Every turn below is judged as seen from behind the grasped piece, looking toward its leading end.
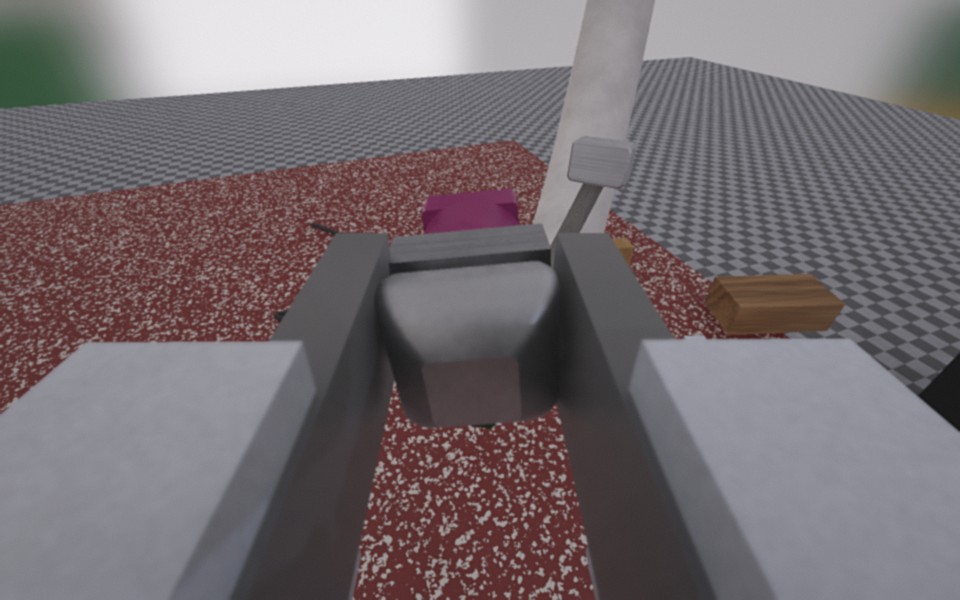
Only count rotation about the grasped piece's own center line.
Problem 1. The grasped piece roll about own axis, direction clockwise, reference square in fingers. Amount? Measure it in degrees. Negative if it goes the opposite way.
-6

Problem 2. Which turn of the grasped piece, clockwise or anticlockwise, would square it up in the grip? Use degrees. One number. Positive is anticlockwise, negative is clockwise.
-6
